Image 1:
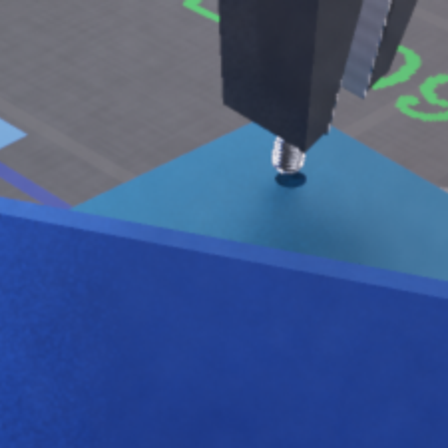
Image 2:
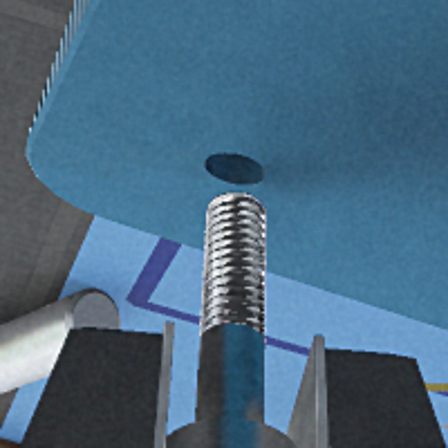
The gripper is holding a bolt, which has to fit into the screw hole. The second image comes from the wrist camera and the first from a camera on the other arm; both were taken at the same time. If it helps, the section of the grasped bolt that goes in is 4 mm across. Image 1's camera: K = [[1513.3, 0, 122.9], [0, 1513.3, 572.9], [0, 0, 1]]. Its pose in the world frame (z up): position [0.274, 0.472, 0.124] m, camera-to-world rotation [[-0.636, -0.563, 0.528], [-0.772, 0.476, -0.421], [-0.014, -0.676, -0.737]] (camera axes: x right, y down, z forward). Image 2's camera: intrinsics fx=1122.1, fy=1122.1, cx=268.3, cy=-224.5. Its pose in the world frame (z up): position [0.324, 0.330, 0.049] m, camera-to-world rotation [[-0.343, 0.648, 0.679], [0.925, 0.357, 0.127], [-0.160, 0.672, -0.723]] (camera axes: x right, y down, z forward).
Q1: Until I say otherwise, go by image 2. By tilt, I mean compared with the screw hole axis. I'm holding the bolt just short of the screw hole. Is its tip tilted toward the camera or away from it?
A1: Away from the camera.
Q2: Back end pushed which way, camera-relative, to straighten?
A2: Away from the camera.
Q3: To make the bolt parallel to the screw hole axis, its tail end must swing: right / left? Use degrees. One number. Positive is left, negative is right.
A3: 8
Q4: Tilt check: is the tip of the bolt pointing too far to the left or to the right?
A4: left
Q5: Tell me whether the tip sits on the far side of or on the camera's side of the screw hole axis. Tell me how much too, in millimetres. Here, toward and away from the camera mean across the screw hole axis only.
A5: 0.4 mm to the far side
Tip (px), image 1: (287, 163)
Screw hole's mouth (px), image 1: (291, 178)
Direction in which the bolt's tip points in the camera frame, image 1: [-0.07, 0.49, 0.87]
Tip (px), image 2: (236, 209)
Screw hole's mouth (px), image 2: (235, 169)
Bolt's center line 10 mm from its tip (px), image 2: (231, 356)
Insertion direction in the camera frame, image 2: [0.16, -0.67, 0.72]
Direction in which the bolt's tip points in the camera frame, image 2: [0.01, -0.53, 0.85]
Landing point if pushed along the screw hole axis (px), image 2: (243, 174)
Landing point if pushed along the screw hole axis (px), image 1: (285, 179)
